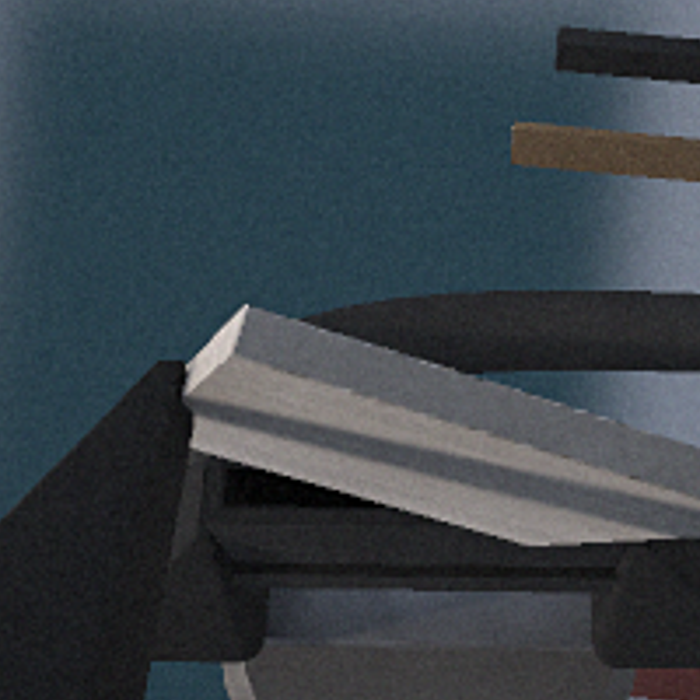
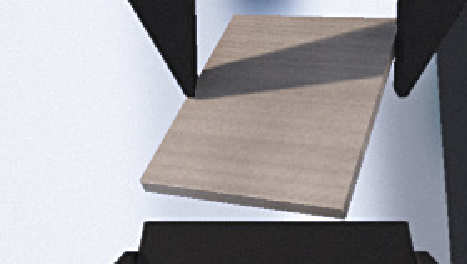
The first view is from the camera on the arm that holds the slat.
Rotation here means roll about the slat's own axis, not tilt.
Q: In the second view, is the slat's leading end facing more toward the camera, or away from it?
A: toward

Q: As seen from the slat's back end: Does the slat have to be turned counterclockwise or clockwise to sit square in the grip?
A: counterclockwise

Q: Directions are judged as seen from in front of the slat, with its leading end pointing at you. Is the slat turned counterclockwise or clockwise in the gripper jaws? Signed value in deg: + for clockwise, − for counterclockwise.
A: -13

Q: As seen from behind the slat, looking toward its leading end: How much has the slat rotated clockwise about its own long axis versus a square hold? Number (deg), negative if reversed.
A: 13

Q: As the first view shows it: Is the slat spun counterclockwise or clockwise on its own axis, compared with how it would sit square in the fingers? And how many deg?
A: clockwise, 13°
